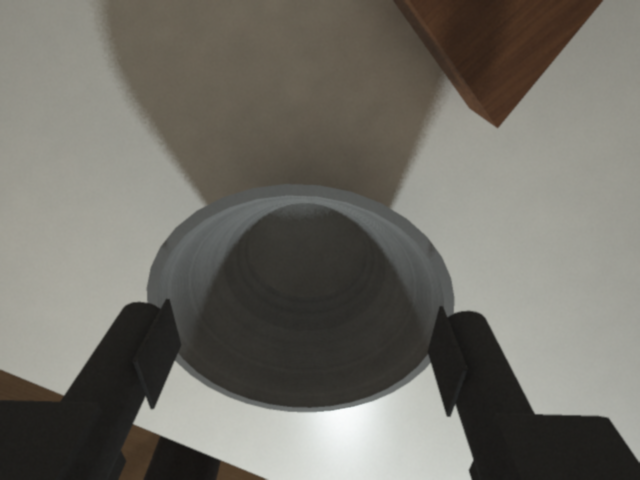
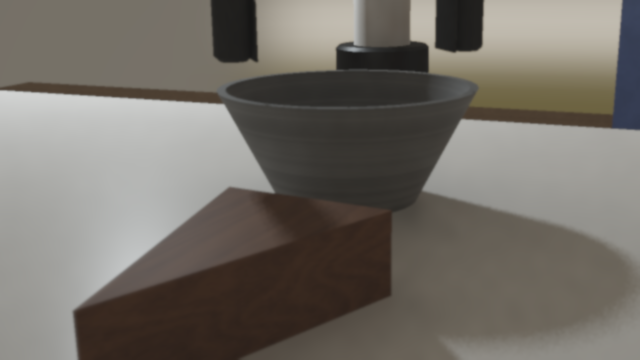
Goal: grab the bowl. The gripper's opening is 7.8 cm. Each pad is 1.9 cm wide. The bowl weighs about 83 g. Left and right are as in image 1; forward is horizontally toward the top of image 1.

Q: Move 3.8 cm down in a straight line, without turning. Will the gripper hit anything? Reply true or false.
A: true
